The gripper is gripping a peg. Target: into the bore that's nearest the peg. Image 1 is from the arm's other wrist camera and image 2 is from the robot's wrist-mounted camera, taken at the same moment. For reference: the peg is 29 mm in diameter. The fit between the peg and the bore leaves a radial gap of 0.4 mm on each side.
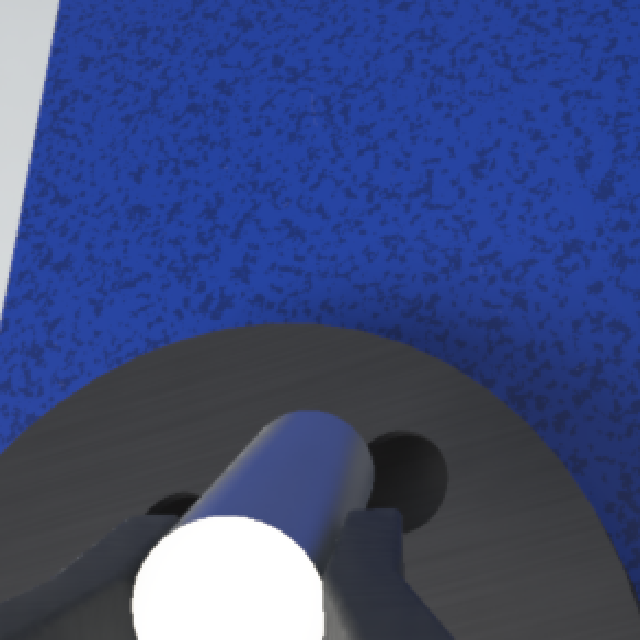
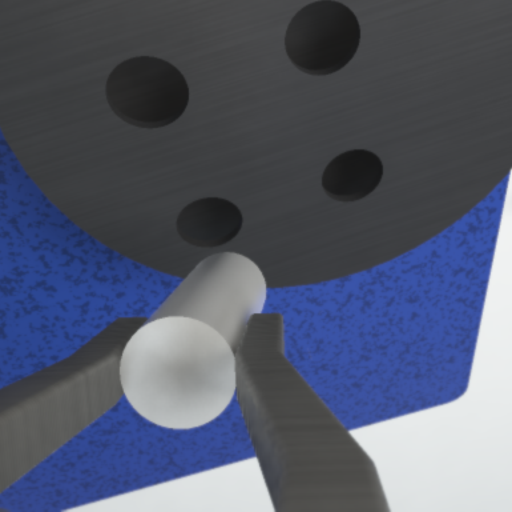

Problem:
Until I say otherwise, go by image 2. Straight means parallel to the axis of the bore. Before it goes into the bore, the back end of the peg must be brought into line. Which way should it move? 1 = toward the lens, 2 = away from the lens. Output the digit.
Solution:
2
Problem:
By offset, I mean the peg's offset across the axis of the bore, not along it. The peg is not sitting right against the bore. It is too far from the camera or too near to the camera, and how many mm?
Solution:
Too near to the camera, by 10.1 mm.
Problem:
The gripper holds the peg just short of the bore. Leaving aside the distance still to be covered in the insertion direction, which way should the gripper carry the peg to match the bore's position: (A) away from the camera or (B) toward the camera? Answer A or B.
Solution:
A
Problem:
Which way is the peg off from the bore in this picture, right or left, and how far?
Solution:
Right, 3.2 mm
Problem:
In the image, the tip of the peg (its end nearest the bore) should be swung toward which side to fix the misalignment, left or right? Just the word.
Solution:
left
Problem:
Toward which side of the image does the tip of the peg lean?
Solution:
Right
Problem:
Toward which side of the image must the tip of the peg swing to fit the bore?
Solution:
Left
